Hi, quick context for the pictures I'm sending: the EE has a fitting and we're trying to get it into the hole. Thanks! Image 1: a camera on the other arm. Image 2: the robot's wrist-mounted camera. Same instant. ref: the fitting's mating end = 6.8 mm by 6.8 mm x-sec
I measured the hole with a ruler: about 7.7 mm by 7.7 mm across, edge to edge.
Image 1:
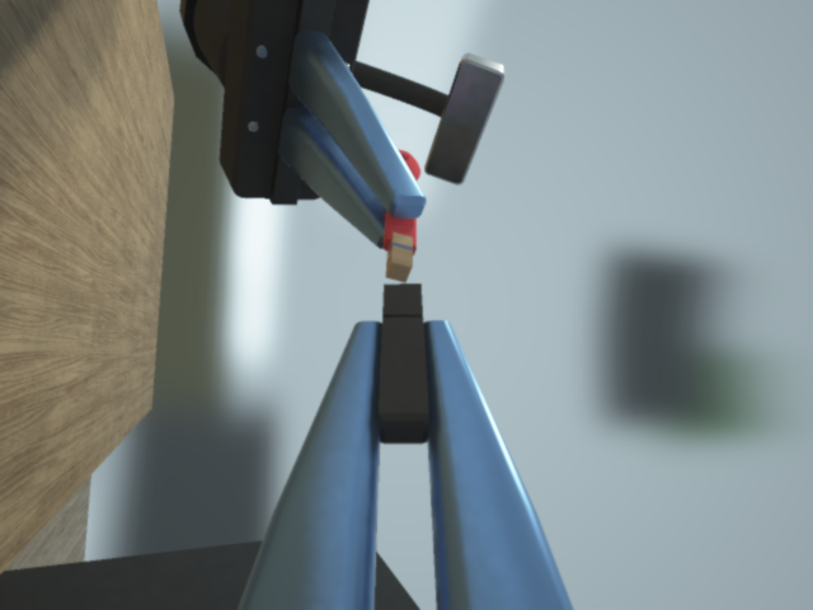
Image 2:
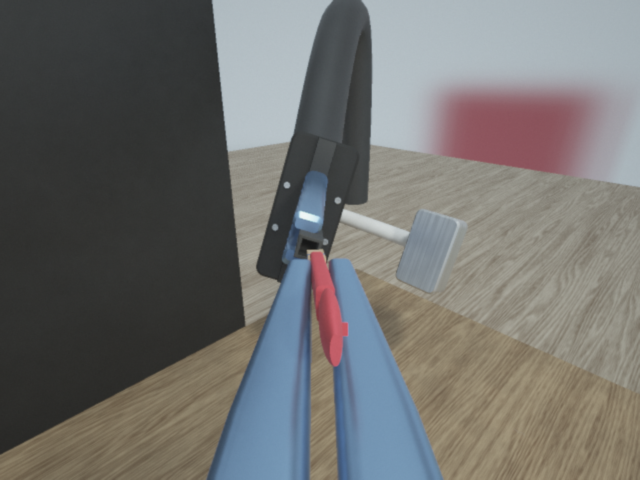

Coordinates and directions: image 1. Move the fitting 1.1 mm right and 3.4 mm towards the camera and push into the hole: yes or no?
No. That move goes the wrong way. Tilt the fitting's back end 2° away from the camera, pivoting on its leading end. Turn it 18° clockwise, as seen from its back end. Move the fitting 1.1 mm right and 3.4 mm away from the camera. Then guide it straight in.
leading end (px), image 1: [398, 272]
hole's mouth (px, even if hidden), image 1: [402, 297]
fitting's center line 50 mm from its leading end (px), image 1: [401, 192]
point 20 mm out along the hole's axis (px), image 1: [402, 259]
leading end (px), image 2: [315, 257]
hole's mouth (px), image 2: [308, 249]
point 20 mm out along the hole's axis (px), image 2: [307, 259]
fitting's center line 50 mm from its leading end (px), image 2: [323, 294]
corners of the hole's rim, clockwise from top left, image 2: [302, 238], [319, 243], [314, 259], [297, 254]
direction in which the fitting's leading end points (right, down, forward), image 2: [-0.06, -0.18, 0.98]
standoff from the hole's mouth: 7.9 mm
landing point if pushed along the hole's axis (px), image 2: [315, 253]
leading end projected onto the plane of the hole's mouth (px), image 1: [398, 288]
